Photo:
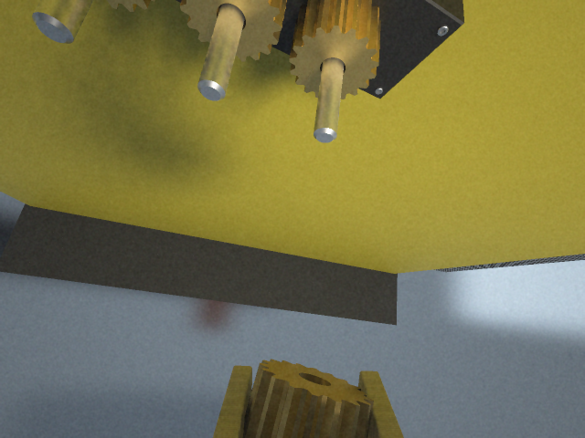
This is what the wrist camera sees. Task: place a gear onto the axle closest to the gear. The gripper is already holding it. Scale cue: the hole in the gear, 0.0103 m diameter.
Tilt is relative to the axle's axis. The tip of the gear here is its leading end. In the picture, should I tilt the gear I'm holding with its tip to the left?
Yes

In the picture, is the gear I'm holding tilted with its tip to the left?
No

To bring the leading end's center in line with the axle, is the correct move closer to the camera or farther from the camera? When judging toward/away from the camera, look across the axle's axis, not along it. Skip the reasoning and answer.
Closer

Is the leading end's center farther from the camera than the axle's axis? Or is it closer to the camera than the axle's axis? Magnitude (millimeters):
9 mm farther

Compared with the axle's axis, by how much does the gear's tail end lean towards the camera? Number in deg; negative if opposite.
1

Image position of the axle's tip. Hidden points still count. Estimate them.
(324, 138)

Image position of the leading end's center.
(314, 379)

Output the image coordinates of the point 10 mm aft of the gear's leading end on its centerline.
(306, 415)

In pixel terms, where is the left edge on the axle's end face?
(316, 137)

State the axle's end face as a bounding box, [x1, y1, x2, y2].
[316, 132, 333, 142]

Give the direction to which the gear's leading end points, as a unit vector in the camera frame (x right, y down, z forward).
[0.27, -0.92, 0.29]

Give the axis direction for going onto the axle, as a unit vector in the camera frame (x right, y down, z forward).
[0.13, -0.95, 0.30]

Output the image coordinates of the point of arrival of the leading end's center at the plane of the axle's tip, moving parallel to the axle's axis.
(336, 152)
